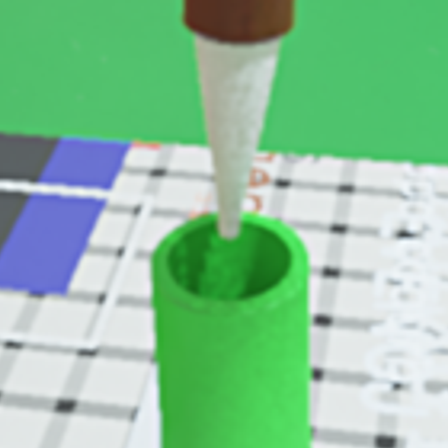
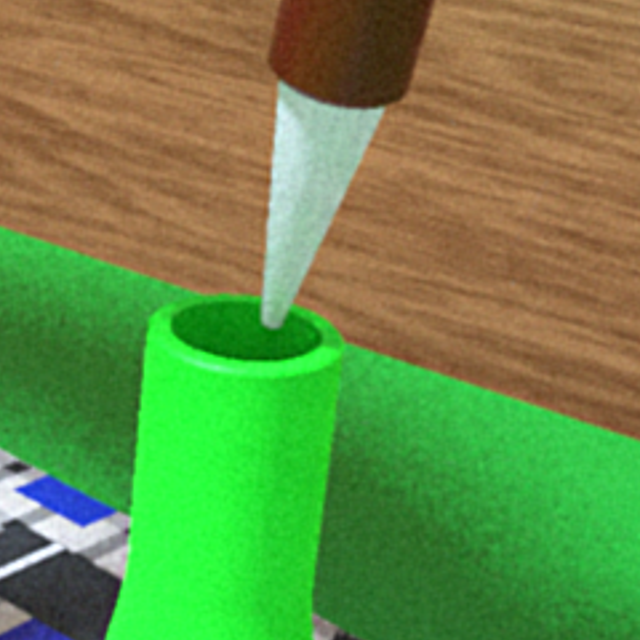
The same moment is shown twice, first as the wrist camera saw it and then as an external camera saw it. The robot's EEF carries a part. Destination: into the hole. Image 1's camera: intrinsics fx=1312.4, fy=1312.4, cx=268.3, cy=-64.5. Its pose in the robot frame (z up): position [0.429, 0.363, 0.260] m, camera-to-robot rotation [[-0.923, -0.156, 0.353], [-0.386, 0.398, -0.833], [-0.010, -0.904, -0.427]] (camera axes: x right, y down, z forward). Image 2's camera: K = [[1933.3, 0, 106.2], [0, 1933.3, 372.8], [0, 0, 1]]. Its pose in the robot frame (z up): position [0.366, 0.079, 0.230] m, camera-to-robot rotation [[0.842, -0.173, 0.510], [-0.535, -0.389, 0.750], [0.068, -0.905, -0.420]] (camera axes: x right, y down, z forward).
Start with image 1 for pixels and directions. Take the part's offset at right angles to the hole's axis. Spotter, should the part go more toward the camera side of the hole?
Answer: Yes

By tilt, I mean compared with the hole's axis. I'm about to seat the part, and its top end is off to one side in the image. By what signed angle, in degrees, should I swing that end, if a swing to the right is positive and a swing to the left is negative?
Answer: -3.7°

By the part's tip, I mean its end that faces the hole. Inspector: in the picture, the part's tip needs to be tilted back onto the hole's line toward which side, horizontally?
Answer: Right

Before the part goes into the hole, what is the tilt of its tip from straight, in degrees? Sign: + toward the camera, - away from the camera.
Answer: +10.0°

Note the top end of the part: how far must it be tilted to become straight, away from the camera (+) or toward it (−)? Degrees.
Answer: -10.0°
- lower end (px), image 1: (229, 233)
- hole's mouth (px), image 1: (229, 258)
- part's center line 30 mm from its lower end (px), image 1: (238, 25)
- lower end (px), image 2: (271, 322)
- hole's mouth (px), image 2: (245, 330)
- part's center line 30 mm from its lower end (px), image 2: (337, 76)
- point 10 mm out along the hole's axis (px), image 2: (254, 247)
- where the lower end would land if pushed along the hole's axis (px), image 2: (269, 337)
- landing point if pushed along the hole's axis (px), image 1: (229, 244)

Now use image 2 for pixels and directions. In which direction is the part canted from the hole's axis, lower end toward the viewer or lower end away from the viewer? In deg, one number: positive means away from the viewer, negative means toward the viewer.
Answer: 7.8

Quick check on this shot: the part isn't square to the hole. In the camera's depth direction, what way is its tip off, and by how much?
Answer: Away from the camera, 7.8°
